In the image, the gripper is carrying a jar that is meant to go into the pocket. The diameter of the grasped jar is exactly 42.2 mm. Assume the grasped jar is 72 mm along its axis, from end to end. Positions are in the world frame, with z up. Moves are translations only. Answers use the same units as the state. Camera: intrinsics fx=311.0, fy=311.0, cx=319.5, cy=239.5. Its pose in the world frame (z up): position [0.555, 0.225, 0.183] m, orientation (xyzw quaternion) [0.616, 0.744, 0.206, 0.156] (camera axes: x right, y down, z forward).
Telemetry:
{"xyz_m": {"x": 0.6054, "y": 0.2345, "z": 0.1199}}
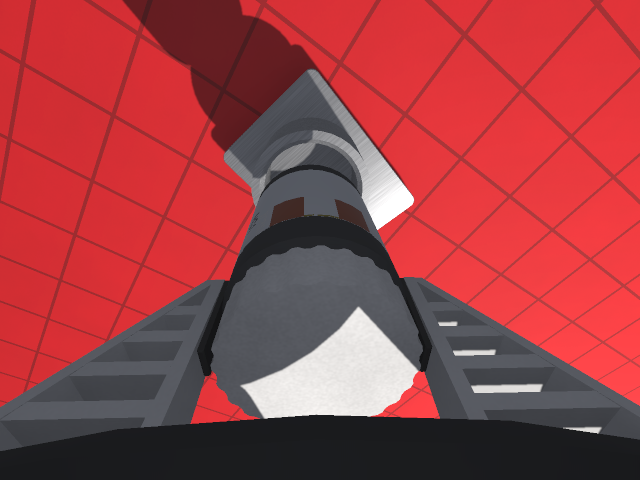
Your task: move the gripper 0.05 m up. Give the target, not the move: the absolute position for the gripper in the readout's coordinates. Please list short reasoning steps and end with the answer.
Now at {"x": 0.6054, "y": 0.2345, "z": 0.1199}
Move by {"x": 0.0000, "y": 0.0000, "z": 0.0500}
x: 0.6054 + 0.0000 = 0.6054
y: 0.2345 + 0.0000 = 0.2345
z: 0.1199 + 0.0500 = 0.1699
Answer: {"x": 0.6054, "y": 0.2345, "z": 0.1699}
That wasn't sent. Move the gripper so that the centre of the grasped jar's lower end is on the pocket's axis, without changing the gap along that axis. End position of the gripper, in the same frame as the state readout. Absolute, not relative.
{"x": 0.6053, "y": 0.2346, "z": 0.1199}
